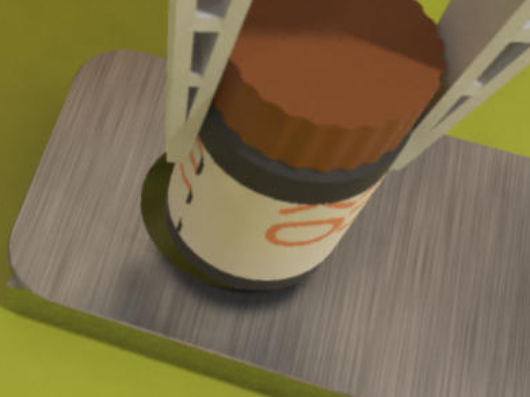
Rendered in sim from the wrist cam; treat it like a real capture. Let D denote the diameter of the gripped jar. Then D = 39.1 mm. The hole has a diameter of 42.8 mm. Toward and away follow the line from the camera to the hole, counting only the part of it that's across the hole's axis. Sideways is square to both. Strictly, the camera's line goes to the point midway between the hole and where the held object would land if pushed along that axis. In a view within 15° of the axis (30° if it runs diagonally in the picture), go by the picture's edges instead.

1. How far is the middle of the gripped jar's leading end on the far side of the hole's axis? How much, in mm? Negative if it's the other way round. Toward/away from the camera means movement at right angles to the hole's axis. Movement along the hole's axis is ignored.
-2.1

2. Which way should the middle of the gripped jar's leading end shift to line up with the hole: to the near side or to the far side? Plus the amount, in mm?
2.1 mm to the far side

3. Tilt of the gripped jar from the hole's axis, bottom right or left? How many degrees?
0°
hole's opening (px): x=231, y=207
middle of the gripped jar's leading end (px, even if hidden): x=247, y=219
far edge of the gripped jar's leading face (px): x=273, y=163
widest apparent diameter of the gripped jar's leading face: 154 px
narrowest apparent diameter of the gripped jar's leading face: 125 px
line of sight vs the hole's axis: 35°
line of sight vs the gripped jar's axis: 35°
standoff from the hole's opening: 1.3 mm
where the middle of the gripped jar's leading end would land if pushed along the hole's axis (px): x=245, y=222
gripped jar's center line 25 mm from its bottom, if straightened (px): x=278, y=155
